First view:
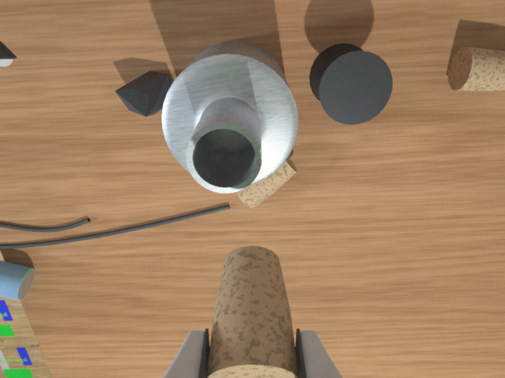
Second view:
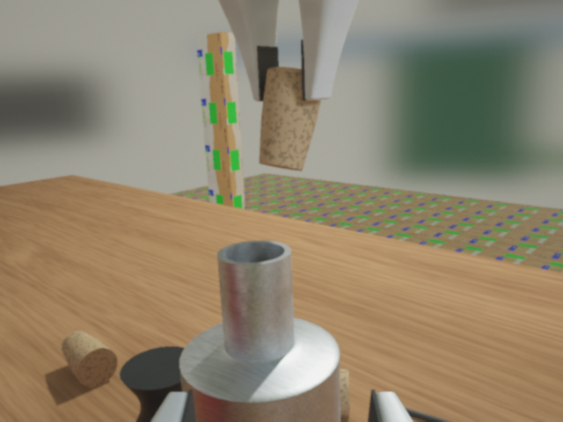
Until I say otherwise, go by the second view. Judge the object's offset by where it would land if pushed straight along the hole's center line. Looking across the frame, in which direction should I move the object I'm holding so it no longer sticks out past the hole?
To the left.

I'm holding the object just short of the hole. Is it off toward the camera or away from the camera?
It's off away from the camera.

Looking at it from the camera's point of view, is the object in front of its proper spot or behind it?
behind

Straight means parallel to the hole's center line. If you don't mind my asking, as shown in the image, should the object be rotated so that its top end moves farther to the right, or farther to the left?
Its top end should move 12.5° farther to the left.

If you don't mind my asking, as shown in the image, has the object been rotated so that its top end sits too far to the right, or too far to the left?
Its top end sits 12.5° too far to the right.

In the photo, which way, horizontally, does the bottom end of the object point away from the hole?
Left

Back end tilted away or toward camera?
away

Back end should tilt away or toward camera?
toward

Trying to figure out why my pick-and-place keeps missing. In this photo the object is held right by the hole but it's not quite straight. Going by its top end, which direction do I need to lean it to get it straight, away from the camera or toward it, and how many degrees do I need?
Toward the camera, 12.1°
